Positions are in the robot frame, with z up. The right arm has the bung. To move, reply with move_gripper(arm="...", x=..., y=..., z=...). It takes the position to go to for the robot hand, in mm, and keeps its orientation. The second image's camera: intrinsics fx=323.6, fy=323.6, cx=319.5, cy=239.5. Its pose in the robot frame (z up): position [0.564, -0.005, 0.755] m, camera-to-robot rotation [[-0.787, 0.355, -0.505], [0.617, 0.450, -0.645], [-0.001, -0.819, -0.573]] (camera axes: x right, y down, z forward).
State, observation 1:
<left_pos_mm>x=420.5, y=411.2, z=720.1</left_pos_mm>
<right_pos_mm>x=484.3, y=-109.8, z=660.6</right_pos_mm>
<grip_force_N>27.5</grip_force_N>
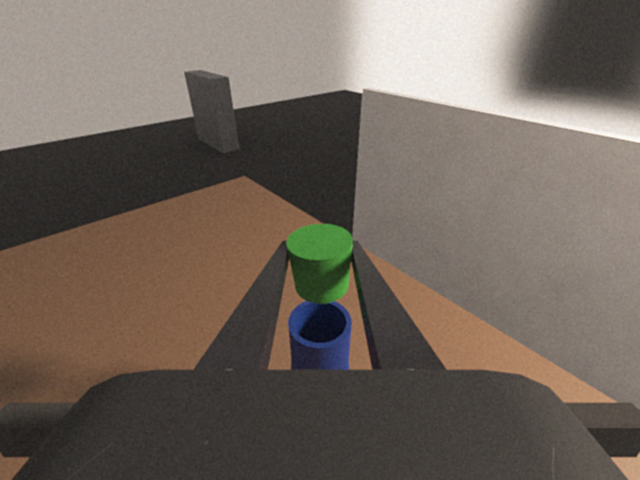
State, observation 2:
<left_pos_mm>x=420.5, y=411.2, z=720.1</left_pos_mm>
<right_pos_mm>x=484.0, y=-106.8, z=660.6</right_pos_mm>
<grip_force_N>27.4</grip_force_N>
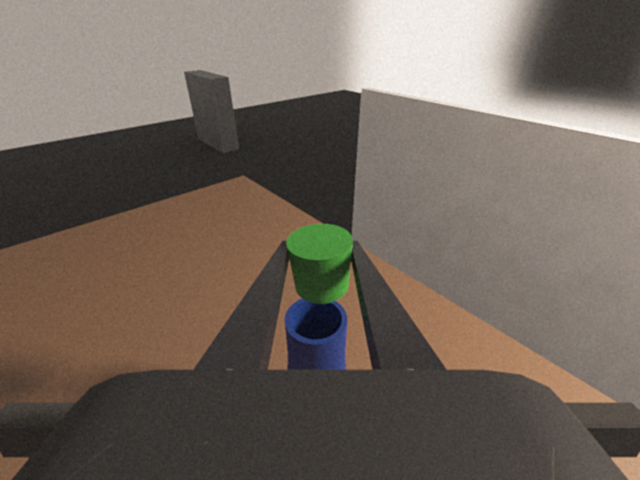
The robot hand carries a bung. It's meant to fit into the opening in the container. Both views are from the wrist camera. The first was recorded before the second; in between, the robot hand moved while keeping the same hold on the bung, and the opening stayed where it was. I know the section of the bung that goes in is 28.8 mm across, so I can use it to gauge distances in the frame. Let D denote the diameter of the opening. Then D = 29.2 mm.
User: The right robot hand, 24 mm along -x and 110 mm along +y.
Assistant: move_gripper(arm="right", x=460.0, y=3.2, z=660.6)
